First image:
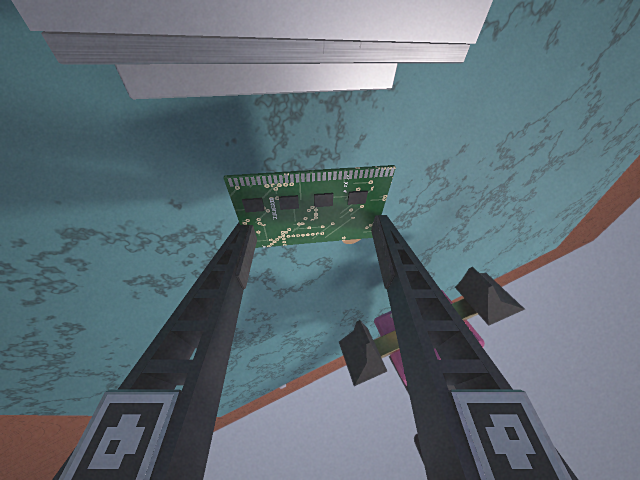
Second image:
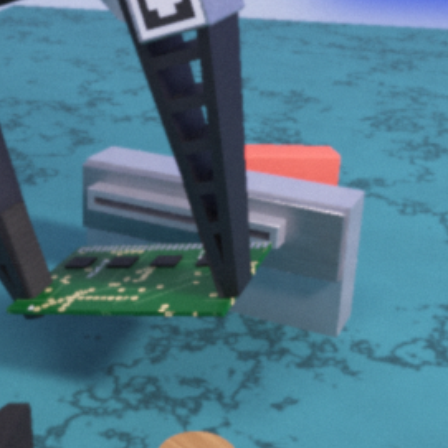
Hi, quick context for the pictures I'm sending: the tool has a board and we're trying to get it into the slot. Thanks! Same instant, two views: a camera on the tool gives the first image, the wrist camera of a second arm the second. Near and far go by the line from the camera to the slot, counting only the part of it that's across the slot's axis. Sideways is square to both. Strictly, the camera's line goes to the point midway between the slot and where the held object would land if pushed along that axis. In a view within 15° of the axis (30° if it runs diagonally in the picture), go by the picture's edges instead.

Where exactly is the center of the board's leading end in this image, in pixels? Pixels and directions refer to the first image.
(312, 170)
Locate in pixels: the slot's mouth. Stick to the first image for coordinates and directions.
(278, 90)
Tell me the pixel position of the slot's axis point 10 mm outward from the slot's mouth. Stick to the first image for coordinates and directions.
(280, 127)
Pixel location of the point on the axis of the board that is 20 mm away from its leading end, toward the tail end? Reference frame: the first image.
(312, 211)
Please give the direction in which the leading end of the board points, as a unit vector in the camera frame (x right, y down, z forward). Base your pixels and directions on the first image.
[0.00, -0.68, -0.73]
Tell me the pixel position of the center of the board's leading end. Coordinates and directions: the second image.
(171, 246)
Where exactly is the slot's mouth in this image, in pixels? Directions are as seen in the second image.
(177, 217)
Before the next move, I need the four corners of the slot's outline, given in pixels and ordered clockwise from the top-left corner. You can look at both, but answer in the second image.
(93, 196), (269, 232), (269, 240), (93, 203)
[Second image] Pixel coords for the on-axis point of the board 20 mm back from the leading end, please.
(142, 276)
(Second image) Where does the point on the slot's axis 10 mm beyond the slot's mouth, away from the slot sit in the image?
(164, 227)
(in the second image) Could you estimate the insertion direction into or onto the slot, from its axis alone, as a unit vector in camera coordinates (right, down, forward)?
[0.41, -0.28, 0.87]
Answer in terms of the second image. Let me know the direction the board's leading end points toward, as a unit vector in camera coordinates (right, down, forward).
[0.36, -0.34, 0.87]
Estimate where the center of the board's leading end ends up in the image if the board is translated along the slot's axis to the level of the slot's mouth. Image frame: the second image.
(205, 219)
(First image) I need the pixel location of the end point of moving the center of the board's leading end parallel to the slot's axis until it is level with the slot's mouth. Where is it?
(314, 90)
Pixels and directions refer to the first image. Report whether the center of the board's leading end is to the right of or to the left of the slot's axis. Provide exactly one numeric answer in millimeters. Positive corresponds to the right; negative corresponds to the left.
10.1
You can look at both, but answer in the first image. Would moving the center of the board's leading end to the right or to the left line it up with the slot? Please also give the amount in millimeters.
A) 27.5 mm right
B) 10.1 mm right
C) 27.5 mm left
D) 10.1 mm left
D
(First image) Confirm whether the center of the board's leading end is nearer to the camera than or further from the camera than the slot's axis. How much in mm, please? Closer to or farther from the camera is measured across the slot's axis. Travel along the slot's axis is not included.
further, 1.3 mm
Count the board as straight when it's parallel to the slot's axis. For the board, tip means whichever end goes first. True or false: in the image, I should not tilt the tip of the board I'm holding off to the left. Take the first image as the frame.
True
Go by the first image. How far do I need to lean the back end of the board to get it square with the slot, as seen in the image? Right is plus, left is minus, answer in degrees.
-2°
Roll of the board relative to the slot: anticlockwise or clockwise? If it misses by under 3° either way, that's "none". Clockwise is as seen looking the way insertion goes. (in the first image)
anticlockwise
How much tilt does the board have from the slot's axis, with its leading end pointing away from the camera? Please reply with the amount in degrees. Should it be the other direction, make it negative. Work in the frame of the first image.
-4
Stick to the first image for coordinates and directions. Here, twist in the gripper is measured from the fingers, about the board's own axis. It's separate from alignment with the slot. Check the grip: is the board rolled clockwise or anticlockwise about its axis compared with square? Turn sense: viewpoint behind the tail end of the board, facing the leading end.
clockwise
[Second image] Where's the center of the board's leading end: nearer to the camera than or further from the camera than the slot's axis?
nearer
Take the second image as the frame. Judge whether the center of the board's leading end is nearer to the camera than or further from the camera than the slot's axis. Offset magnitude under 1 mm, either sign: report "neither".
nearer
